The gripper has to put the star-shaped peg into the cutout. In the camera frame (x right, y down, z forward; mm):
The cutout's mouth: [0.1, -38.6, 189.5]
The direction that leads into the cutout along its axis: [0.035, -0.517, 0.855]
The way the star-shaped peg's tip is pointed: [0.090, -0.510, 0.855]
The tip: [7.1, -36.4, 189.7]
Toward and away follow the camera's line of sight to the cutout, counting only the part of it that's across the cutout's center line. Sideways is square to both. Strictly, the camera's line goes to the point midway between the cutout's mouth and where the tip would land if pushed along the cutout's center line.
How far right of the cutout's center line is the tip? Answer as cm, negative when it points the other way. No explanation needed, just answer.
0.71
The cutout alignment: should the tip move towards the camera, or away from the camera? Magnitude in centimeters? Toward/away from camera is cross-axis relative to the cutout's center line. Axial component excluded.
Towards, 0.17 cm
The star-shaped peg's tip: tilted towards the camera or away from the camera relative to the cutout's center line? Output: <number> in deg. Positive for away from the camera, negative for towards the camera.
0
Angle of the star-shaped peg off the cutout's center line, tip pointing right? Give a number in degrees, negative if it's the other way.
3
